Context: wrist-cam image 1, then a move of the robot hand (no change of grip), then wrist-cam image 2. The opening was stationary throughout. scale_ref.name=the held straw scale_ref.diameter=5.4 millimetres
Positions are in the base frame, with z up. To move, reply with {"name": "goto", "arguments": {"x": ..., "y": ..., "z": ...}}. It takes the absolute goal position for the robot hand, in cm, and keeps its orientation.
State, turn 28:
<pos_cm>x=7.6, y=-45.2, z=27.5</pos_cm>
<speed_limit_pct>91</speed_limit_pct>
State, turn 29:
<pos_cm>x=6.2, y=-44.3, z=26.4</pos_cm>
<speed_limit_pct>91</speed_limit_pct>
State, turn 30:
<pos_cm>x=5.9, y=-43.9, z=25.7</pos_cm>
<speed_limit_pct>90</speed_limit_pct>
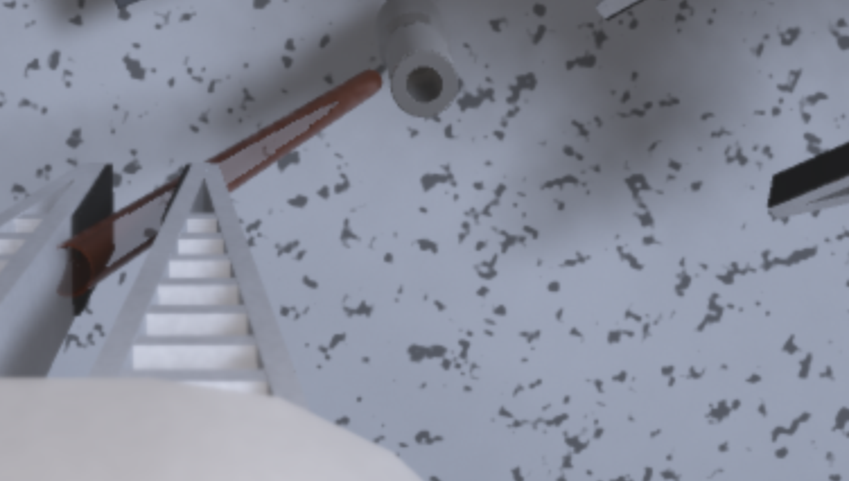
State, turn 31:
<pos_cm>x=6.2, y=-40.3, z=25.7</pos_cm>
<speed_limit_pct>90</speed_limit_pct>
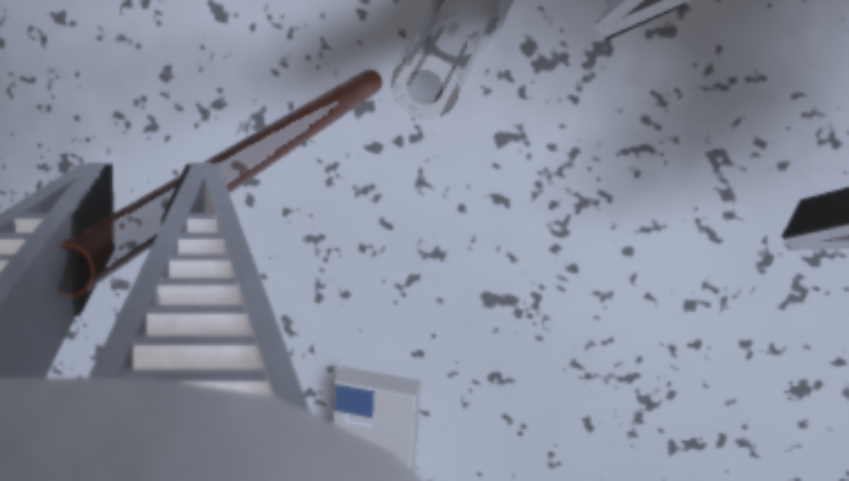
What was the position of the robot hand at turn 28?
x=7.6, y=-45.2, z=27.5
